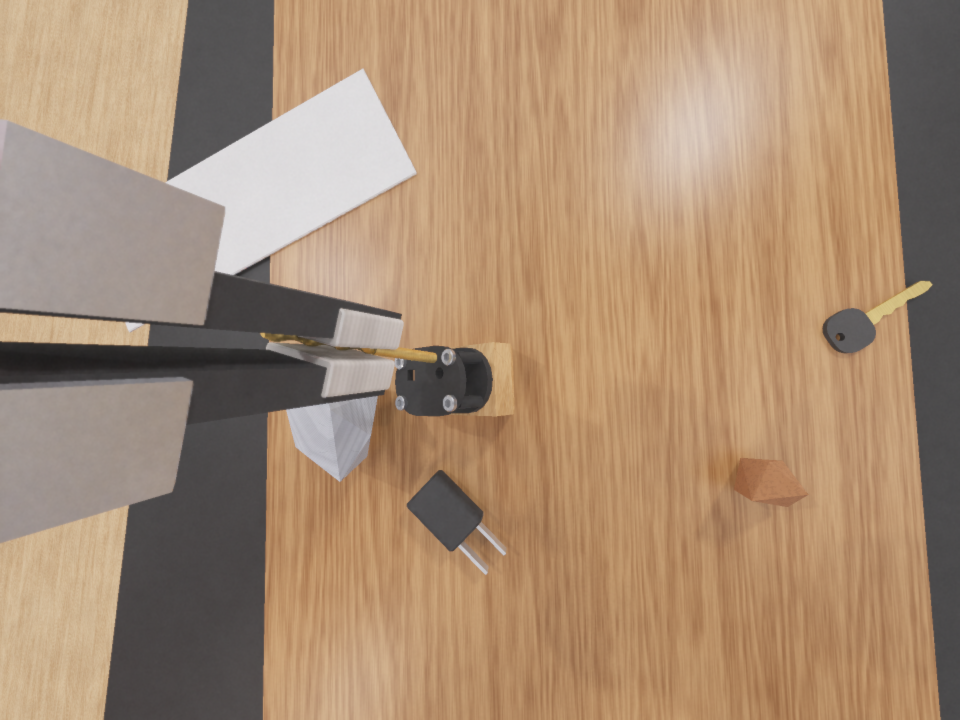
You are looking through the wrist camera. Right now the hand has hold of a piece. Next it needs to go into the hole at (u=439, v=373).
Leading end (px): (434, 358)
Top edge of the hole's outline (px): (439, 367)
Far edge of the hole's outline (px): (435, 373)
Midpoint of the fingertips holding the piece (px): (368, 347)
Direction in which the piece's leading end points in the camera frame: [0.63, 0.10, 0.77]
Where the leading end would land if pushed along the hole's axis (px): (444, 358)
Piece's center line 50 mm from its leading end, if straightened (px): (307, 353)
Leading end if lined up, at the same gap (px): (428, 373)

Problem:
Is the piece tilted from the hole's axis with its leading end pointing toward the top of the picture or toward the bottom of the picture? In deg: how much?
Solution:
Down, 5 deg

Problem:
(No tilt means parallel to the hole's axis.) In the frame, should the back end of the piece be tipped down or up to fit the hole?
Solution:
down

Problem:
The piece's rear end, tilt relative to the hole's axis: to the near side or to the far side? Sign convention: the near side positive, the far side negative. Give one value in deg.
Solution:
2

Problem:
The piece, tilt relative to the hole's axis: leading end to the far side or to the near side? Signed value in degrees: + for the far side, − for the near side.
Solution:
2

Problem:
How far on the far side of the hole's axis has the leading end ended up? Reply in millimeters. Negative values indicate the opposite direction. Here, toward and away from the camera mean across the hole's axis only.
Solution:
-3
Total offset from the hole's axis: 7 mm
